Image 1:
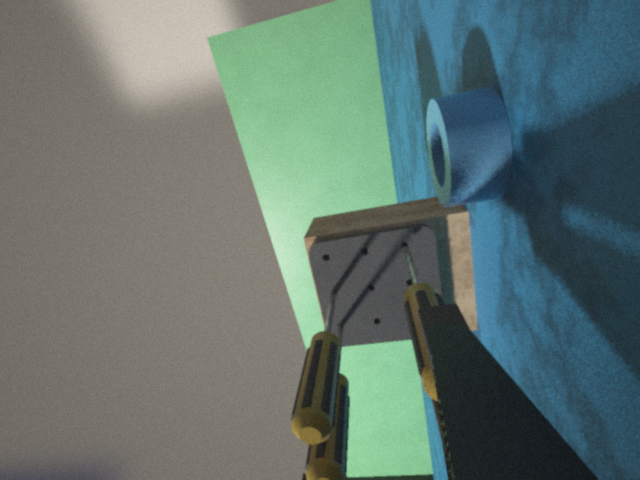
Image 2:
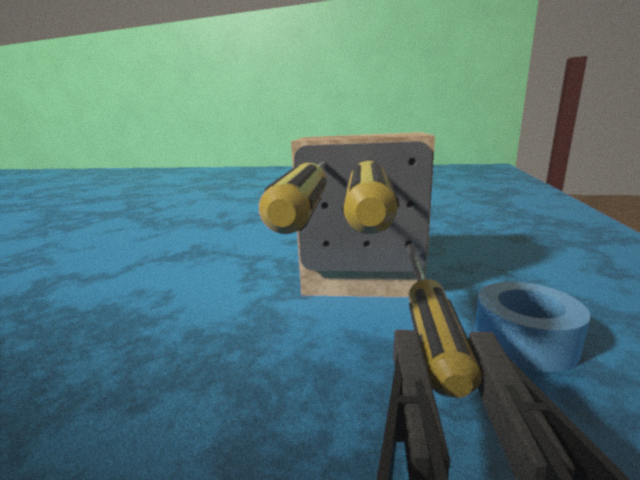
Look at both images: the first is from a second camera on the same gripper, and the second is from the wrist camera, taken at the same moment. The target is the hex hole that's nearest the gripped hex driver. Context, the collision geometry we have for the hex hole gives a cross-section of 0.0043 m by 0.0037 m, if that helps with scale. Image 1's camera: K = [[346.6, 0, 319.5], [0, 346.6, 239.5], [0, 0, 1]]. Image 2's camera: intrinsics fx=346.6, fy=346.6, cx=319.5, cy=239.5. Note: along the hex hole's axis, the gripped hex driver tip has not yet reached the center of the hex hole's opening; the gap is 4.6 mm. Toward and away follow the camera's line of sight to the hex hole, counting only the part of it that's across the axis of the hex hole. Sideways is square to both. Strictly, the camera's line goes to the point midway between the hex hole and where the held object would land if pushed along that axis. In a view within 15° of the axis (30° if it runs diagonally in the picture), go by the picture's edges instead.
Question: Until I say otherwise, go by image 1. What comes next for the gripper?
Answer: It's lined up and straight, so push it straight in.
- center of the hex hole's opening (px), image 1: (405, 245)
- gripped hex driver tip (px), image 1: (405, 248)
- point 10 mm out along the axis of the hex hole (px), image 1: (407, 252)
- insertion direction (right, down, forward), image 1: [0.12, -0.33, 0.94]
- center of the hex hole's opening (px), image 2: (408, 244)
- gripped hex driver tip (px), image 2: (410, 247)
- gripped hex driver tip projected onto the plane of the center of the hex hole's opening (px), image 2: (409, 244)
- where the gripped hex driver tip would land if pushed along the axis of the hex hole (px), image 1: (404, 245)
